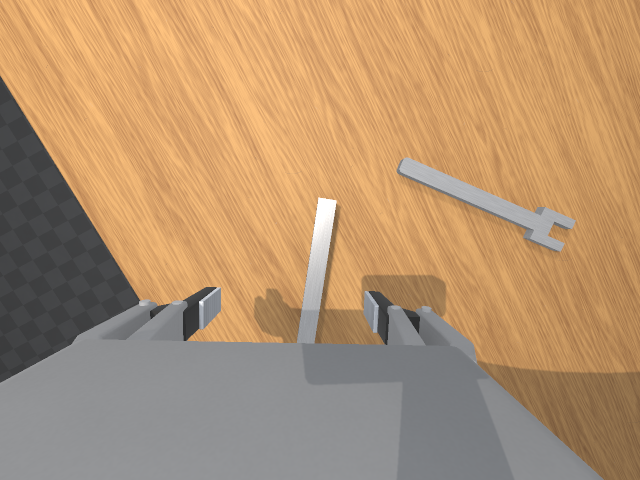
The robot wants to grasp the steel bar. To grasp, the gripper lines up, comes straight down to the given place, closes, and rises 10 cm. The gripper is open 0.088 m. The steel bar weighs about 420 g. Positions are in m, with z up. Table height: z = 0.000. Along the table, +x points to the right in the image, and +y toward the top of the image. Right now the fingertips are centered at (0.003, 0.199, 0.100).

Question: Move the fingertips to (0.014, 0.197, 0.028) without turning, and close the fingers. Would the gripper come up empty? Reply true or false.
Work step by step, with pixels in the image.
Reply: Open fingertips: (262, 275) and (360, 278)
Their height above the table: 0.028 m
Way in: clear.
Between the pads: nothing. They close 0.004 m short of it.
Answer: true
